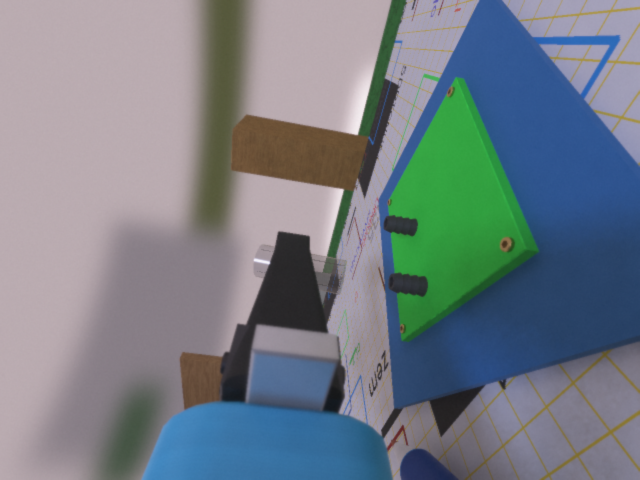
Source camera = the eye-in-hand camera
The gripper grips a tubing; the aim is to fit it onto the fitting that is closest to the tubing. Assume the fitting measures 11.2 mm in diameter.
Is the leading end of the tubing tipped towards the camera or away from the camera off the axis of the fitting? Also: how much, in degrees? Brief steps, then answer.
If it were straight, the tubing would be seen about 78° from end-on
It's seen about 93° from end-on
Its back end leans 93 - 78 = 15° away from the camera, so its leading end points towards the camera
So: Towards, 15 degrees
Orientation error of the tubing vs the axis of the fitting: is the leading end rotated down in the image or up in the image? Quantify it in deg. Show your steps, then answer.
Leading end at (343, 277)
30 mm back along its center line: (285, 265)
If it were straight, that would be at (282, 268)
The difference has a component of 3.5 px up in the image
At about 2.03 px/mm, that's 3.5 / 2.03 = 1.7 mm
Its back end leans asin(1.7 / 30) = 3° that way, so its leading end points down in the image
So: Down, 3 degrees
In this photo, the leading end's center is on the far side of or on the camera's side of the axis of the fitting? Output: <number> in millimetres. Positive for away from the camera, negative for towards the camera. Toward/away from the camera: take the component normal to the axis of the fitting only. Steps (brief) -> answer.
Leading end at (343, 277), fitting at (391, 281)
Gap along the axis ≈ 28.3 mm
Pushed straight on, it lands at (398, 285)
Its miss has a component of 8.0 px towards the camera
Scale that way ≈ 0.74 px/mm
Offset = 8.0 / 0.74 = 10.8 mm
So: -10.8
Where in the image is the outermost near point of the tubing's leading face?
(342, 277)
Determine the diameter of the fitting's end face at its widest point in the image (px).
16 px
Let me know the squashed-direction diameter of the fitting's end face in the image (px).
6 px
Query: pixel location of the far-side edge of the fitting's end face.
(388, 281)
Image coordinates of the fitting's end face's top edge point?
(392, 273)
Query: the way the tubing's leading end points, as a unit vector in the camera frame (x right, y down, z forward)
[0.97, 0.18, -0.19]
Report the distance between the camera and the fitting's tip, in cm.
16.9 cm
